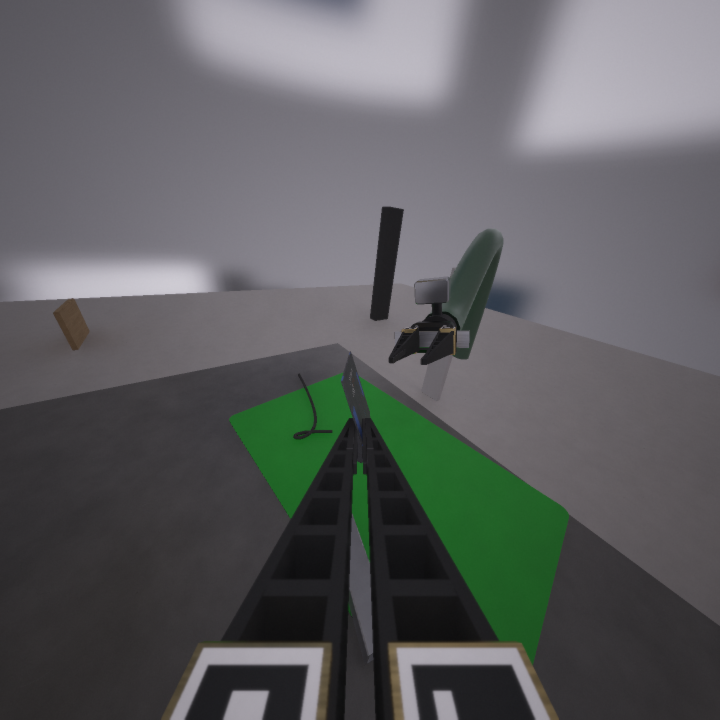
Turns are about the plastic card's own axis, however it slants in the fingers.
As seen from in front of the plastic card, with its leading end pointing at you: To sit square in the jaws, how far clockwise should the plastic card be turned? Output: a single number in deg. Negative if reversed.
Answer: -17
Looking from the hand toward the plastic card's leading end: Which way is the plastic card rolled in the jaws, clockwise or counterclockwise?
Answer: Counterclockwise
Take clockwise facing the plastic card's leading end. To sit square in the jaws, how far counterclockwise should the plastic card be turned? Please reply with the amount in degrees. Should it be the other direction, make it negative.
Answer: 17
